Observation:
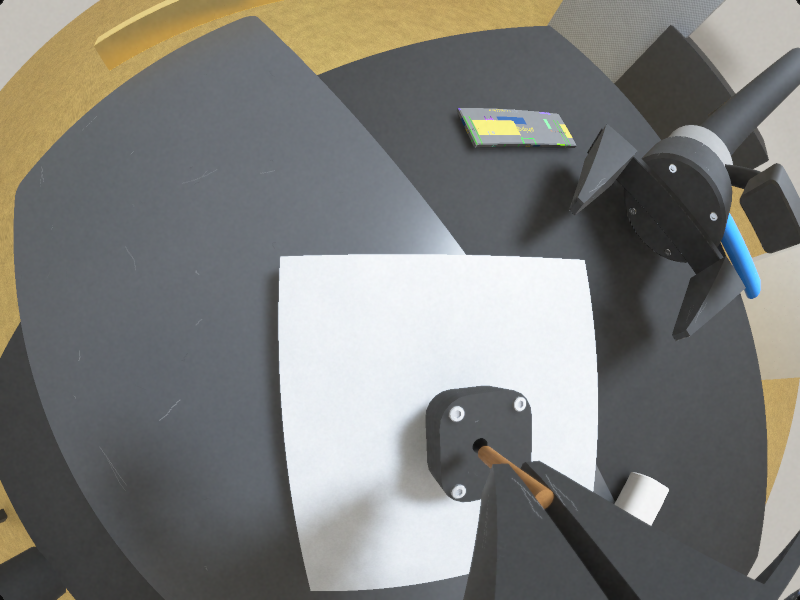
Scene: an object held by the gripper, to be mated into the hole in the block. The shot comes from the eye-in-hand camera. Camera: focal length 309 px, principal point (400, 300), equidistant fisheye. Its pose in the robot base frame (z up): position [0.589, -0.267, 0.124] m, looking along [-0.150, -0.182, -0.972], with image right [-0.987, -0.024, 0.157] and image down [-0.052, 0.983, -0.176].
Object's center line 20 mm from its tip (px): (512, 475)

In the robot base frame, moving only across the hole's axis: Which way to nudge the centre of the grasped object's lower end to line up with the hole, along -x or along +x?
-x

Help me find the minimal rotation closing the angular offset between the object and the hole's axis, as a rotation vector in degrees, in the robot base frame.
[0, -5, 0]
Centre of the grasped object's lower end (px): (485, 453)
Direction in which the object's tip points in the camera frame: [-0.08, 0.18, 0.98]

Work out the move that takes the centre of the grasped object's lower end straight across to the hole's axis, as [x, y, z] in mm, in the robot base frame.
[-2.4, 0.4, 0.0]
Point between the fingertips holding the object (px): (509, 475)

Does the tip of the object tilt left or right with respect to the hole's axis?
Right
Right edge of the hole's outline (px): (487, 444)

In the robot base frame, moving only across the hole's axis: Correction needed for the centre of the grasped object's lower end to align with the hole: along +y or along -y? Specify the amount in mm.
0.4 mm +y
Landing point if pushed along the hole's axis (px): (473, 445)
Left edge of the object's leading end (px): (477, 453)
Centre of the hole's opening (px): (480, 445)
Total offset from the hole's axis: 2.4 mm
